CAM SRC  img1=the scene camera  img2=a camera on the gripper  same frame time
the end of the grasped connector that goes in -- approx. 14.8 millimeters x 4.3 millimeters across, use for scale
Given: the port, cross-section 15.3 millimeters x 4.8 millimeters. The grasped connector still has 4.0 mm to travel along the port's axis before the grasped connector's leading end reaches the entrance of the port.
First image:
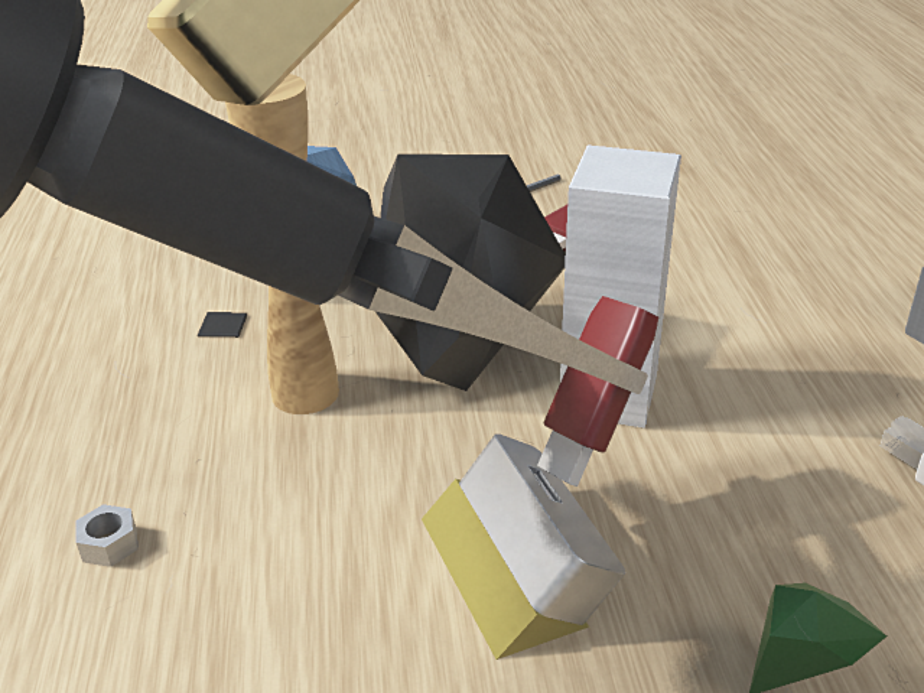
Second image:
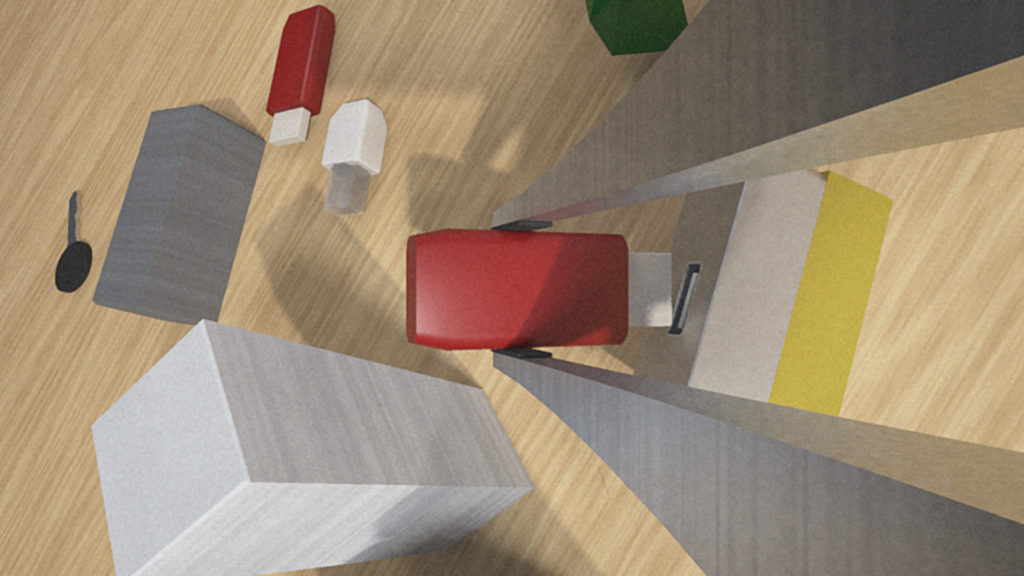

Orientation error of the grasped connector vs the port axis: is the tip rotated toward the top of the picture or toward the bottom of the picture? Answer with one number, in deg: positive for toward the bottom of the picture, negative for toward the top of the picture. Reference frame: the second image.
-18.4
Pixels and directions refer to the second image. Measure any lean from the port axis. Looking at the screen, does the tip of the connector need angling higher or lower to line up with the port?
Lower
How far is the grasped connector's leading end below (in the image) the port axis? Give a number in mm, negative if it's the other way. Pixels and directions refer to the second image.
0
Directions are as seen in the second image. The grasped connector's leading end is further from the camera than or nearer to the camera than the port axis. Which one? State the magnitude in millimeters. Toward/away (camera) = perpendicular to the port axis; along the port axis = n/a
Further, 1 mm
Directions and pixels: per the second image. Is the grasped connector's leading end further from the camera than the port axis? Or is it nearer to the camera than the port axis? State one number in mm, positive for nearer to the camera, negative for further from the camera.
-1
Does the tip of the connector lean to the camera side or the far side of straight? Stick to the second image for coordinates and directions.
It leans to the far side, by 4.5°.
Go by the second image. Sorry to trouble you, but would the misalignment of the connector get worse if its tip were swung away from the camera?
Yes
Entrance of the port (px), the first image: x=545, y=484
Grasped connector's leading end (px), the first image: x=556, y=476
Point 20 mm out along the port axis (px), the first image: x=585, y=430
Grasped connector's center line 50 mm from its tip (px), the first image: x=626, y=315
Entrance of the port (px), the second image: x=684, y=298
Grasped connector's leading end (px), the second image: x=666, y=289
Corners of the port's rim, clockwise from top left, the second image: x=687, y=264, x=701, y=263, x=681, y=335, x=667, y=333
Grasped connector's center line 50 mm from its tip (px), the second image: x=426, y=289
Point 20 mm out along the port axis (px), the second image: x=602, y=265
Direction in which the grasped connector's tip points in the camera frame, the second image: [0.93, 0.00, 0.36]
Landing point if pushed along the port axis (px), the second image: x=681, y=295
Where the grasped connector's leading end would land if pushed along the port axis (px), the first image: x=548, y=486
